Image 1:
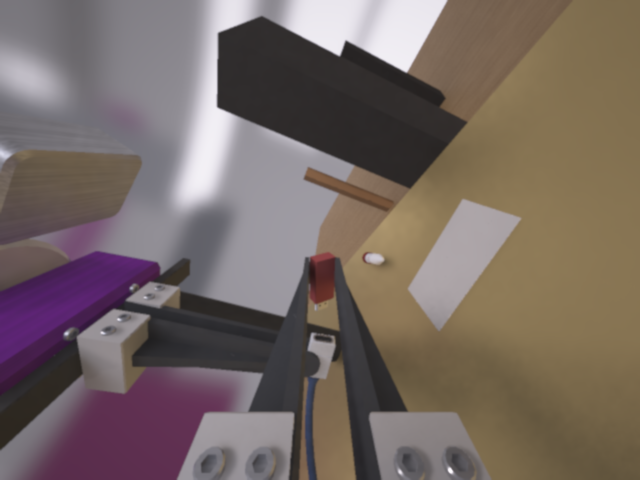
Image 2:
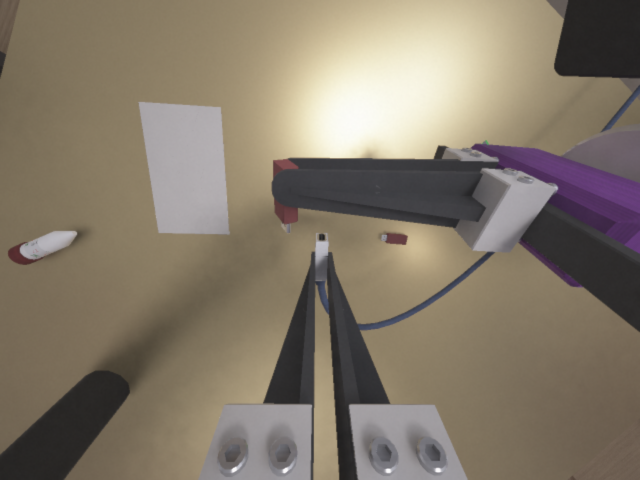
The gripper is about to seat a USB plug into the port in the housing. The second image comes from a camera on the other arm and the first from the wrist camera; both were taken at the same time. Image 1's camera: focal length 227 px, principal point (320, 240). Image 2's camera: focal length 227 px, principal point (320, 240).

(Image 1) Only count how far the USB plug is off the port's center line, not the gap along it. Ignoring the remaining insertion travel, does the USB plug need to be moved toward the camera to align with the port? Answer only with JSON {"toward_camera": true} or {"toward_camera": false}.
{"toward_camera": true}
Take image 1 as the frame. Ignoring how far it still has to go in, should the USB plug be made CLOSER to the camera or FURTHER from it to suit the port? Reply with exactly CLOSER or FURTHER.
CLOSER
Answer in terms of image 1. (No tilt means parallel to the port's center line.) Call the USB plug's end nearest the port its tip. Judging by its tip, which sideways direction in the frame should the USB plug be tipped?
Left
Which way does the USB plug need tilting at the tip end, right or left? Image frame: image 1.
Left
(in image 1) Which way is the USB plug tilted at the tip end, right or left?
Right
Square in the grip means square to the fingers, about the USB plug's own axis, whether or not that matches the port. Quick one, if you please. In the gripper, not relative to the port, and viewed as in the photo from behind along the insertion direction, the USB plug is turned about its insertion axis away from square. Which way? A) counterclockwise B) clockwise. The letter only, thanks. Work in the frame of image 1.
A
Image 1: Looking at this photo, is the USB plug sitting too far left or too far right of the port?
It's sitting too far left.
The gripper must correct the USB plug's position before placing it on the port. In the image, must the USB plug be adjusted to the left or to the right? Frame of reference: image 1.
To the right
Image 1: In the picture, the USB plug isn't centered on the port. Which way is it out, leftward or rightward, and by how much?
Leftward, 5.2 mm
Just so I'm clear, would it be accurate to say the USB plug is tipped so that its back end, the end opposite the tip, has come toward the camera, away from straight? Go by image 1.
Yes
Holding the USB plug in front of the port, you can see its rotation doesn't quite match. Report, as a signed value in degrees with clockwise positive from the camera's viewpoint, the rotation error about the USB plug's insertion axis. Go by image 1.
-30 degrees
